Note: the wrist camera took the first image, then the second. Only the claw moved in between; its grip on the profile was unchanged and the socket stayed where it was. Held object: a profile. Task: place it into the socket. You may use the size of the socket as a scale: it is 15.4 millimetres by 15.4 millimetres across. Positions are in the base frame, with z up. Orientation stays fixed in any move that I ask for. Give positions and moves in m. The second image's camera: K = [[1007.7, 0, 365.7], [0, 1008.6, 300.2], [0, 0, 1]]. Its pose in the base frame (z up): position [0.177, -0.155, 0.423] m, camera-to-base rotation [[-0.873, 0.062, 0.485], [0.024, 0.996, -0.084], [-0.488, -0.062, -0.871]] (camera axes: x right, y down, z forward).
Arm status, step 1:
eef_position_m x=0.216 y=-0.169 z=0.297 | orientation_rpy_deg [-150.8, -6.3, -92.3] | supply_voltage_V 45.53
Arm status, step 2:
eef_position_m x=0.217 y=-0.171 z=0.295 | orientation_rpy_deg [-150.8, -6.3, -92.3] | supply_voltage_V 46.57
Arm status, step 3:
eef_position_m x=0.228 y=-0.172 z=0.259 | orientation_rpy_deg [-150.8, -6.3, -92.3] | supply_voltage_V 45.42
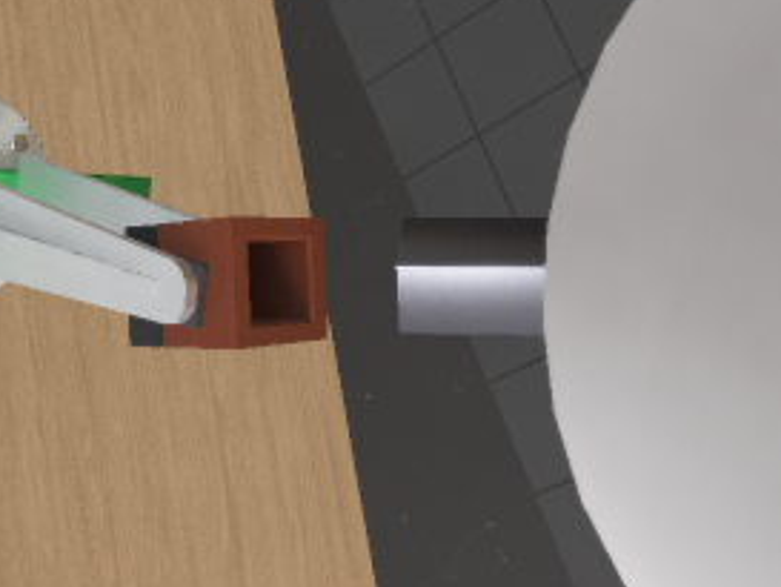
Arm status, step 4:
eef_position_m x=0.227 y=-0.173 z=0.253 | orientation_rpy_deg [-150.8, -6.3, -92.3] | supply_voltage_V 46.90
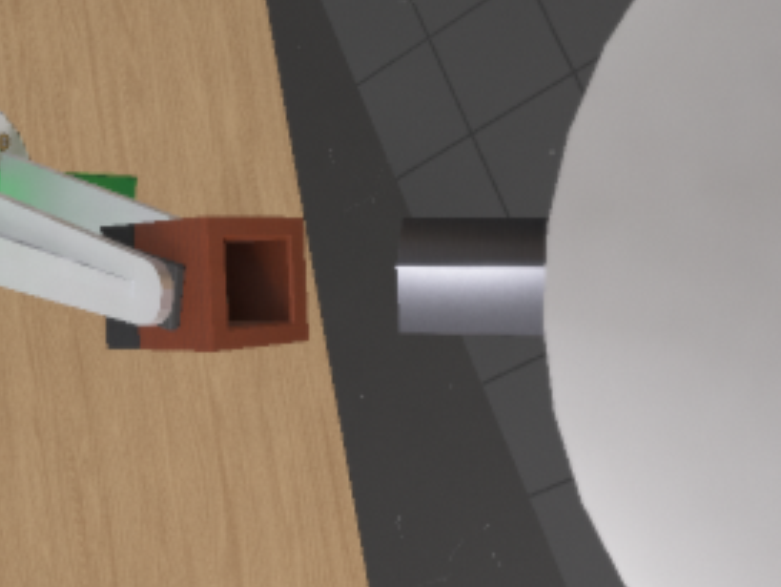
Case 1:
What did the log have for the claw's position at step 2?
x=0.217 y=-0.171 z=0.295

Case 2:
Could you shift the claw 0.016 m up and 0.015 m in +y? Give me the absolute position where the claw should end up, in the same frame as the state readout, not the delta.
x=0.227 y=-0.158 z=0.269

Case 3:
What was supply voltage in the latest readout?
46.90 V
